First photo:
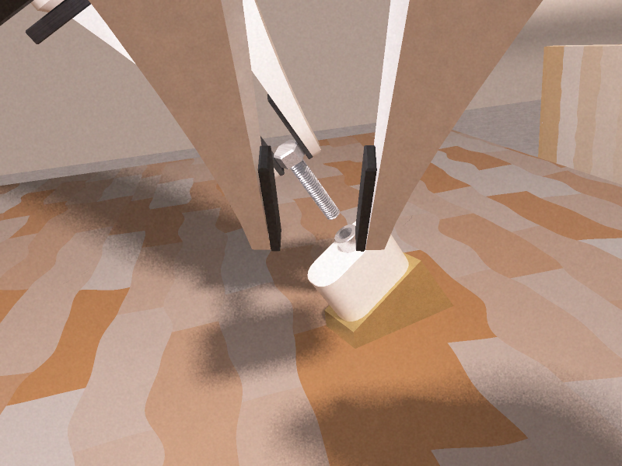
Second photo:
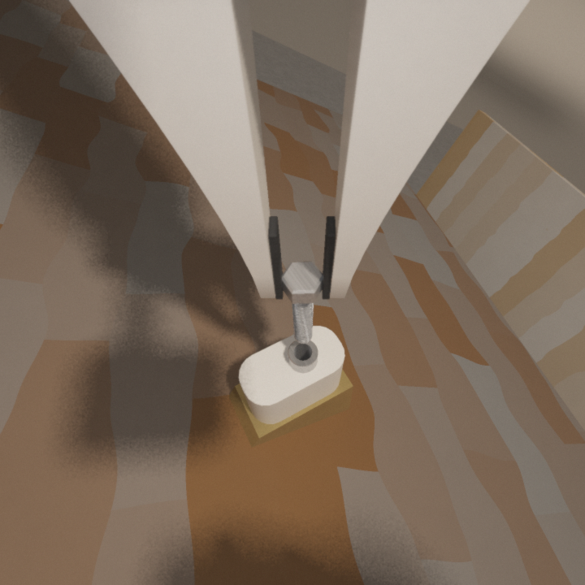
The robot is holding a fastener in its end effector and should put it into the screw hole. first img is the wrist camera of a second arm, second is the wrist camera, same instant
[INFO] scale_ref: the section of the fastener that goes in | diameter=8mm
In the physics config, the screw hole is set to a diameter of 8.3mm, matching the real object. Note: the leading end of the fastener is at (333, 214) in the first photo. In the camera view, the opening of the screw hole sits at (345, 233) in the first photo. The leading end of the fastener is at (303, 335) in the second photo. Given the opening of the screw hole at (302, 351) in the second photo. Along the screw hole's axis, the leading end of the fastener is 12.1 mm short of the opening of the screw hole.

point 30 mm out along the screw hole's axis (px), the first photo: (315, 192)
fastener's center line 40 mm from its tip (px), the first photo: (291, 157)
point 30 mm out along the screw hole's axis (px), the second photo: (302, 319)
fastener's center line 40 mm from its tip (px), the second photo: (302, 285)
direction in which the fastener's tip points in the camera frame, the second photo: [0.02, 0.53, 0.85]
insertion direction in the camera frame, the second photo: [0.02, 0.55, 0.83]
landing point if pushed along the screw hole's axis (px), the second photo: (303, 347)
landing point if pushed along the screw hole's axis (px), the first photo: (344, 230)
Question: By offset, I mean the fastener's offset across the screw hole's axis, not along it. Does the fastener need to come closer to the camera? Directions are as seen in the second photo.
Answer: Yes.
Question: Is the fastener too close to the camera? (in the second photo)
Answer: No.
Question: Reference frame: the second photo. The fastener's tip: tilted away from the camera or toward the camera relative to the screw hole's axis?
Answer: away
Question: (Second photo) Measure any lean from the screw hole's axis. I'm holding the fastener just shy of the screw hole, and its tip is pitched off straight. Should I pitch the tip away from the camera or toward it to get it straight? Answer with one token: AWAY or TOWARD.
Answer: TOWARD
